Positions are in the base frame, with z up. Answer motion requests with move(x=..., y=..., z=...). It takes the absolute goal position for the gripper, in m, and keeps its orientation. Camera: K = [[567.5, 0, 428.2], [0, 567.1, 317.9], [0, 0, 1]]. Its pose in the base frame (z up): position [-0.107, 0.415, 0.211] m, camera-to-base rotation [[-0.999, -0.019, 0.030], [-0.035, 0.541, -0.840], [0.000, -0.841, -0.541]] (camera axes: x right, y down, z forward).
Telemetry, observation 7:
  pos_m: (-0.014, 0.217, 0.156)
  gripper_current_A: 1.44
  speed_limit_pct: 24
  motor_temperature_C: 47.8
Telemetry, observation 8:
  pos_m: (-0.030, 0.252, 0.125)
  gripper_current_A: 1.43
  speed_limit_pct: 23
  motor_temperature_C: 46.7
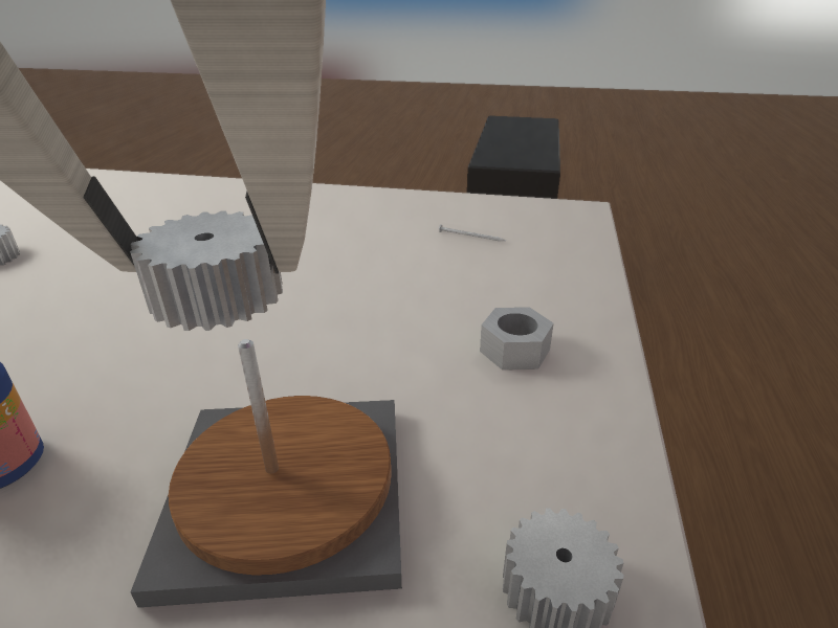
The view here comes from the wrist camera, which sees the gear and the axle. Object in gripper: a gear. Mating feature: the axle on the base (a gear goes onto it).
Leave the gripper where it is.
move(x=-0.030, y=0.252, z=0.125)

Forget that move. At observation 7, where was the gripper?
(-0.014, 0.217, 0.156)
